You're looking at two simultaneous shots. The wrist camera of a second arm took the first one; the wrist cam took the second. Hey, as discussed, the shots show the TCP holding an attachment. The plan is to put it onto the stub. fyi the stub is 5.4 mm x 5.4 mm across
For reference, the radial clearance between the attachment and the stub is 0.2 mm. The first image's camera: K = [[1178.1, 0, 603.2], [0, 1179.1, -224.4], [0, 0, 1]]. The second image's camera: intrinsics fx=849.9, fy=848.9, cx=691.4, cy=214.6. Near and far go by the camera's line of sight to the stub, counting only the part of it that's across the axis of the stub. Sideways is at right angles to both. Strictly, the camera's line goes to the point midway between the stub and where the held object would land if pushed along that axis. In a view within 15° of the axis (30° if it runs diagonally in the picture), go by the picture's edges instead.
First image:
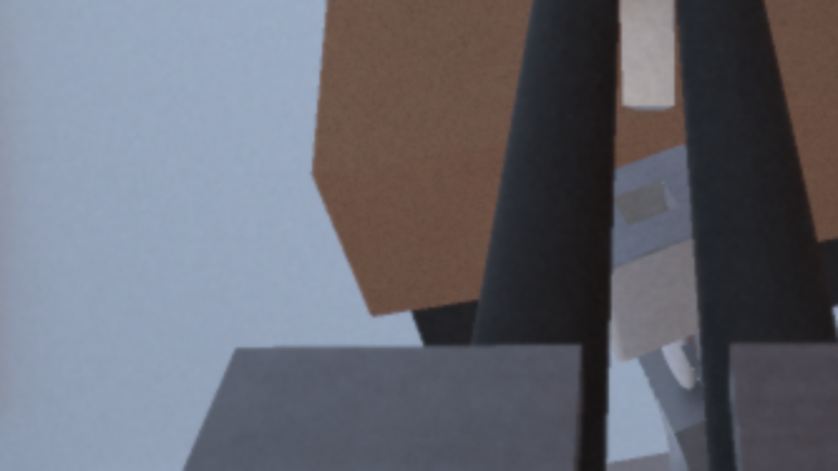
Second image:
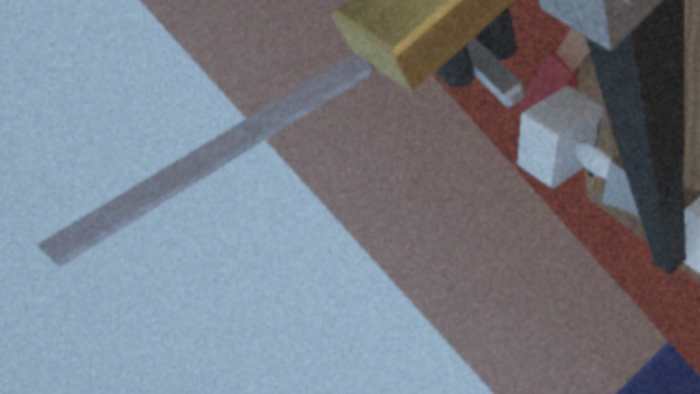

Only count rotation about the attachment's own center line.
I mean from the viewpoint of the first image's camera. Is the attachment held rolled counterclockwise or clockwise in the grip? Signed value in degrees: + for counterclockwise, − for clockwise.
21
